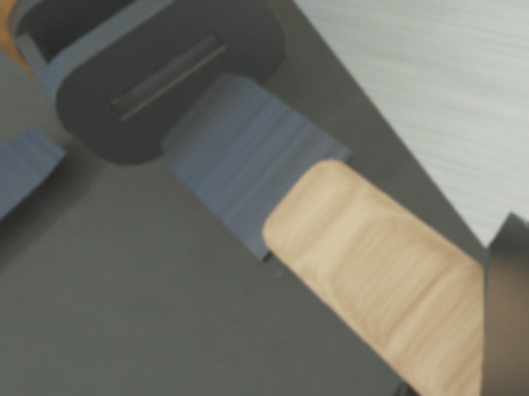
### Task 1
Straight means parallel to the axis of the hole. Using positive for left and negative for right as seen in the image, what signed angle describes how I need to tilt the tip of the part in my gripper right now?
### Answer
-6°
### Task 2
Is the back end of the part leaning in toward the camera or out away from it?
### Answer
toward
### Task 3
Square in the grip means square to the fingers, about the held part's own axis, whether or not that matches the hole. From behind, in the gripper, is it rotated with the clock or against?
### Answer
with
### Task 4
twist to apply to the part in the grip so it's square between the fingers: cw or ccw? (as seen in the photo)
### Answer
ccw
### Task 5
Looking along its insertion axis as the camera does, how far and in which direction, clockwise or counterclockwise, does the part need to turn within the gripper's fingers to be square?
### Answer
It needs to turn 24° counterclockwise in the fingers.
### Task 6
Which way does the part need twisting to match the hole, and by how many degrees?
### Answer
Clockwise, 9°
